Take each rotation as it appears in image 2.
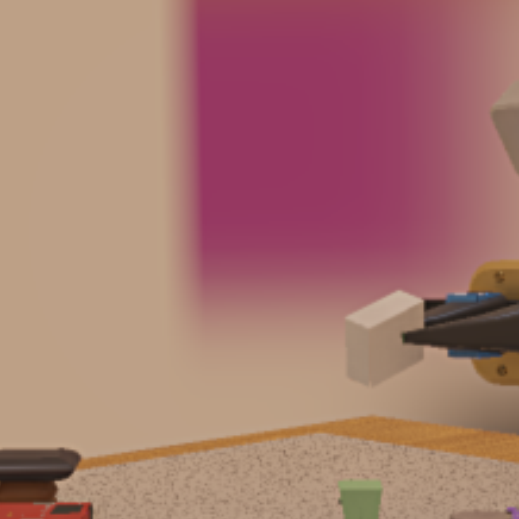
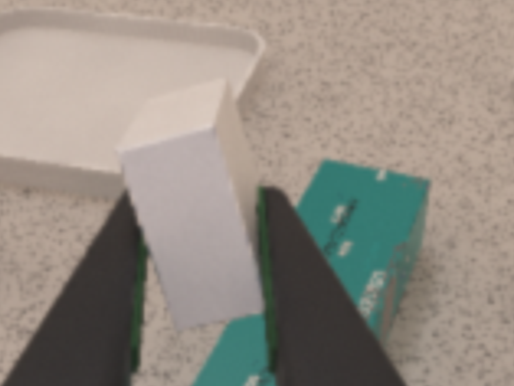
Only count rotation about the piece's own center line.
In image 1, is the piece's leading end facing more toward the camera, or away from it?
Toward
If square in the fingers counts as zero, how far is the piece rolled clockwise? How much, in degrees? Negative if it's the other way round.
-17
